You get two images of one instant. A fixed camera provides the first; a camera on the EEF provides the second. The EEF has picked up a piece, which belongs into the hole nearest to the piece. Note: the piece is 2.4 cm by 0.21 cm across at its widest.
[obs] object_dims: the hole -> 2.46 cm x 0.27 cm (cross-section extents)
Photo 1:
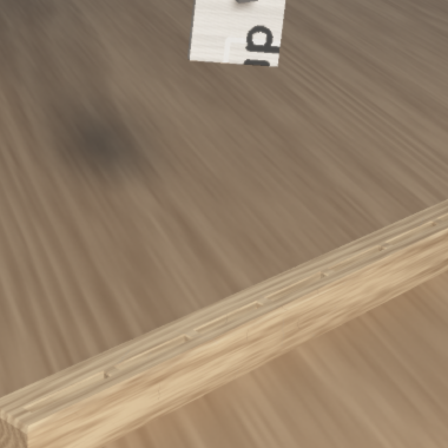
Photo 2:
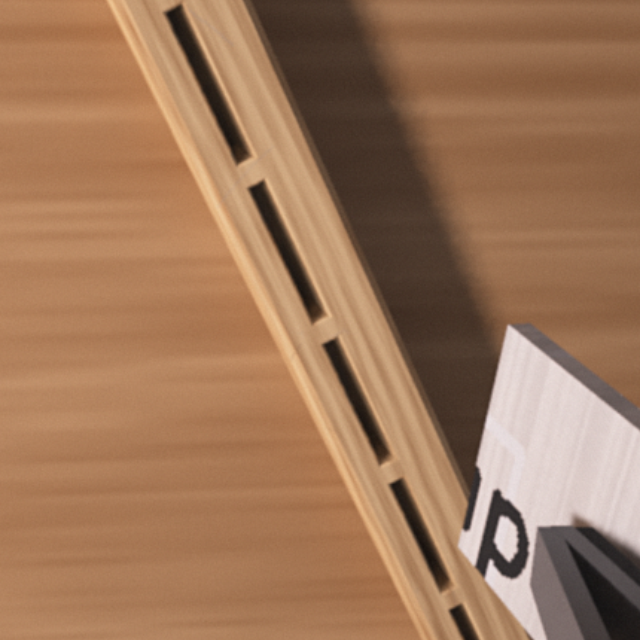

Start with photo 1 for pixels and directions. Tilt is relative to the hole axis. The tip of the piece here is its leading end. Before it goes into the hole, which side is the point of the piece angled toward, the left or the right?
It's angled toward the left.
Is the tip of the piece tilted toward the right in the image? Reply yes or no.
no
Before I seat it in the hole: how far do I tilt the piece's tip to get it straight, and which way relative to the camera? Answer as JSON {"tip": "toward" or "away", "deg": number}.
{"tip": "away", "deg": 9}
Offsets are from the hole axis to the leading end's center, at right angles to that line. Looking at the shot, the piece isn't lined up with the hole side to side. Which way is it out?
Left
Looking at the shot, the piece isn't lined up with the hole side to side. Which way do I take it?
Right
